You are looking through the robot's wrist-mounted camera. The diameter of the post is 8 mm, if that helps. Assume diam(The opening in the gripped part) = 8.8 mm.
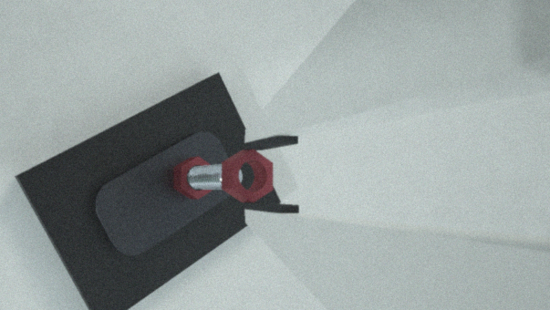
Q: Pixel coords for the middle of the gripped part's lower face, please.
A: (241,176)

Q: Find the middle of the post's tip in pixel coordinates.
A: (231,176)

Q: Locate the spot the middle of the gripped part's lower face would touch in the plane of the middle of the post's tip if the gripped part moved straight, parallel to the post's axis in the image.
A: (229,176)

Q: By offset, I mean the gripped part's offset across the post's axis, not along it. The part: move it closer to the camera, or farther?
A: Farther

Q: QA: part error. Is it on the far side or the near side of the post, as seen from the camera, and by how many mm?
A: Near side, 0.7 mm

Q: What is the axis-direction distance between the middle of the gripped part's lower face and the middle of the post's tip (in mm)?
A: 6.4

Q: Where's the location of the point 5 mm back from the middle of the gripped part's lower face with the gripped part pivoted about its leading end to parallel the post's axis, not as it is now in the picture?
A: (250,175)

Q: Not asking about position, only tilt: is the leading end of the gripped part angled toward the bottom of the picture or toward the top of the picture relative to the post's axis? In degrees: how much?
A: 0°

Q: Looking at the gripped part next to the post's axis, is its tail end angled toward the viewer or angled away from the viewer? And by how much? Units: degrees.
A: 2° toward

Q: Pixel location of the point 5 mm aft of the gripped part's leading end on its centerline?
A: (249,175)
